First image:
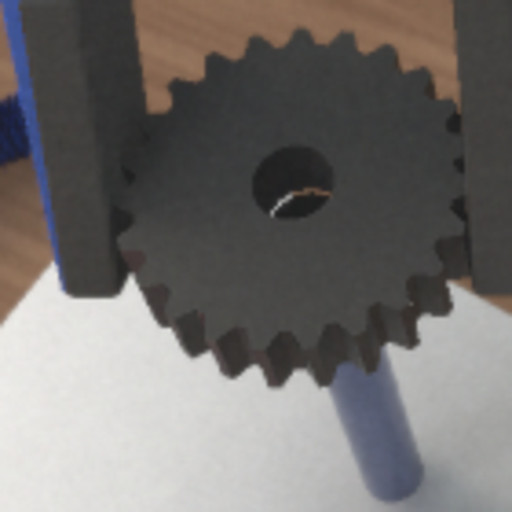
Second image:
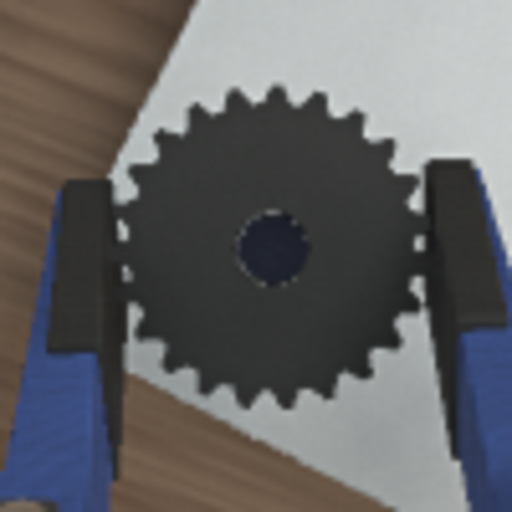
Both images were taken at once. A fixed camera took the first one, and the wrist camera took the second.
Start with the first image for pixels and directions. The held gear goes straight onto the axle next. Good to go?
Yes. It's lined up and straight, so guide it straight on.
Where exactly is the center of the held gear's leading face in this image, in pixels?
[307, 225]
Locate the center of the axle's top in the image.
[307, 227]
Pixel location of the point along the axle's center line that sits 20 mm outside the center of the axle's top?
[270, 120]
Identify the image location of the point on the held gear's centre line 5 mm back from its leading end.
[299, 200]
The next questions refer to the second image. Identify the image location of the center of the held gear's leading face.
[272, 249]
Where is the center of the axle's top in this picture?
[273, 248]
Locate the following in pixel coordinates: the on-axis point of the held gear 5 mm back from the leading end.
[271, 248]
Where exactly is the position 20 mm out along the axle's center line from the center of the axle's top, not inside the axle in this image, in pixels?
[272, 248]
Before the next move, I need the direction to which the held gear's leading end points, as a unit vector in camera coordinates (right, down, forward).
[-0.01, -0.08, 1.00]
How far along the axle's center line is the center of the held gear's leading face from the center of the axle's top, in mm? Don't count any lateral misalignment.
0 mm
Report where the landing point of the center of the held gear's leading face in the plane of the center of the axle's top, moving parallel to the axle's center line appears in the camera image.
[272, 249]
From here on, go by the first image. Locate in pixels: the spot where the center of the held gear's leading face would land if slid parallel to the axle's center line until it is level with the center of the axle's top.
[308, 226]
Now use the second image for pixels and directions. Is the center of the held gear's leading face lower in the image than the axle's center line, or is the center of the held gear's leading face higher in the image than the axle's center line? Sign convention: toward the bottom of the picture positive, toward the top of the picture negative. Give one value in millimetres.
0
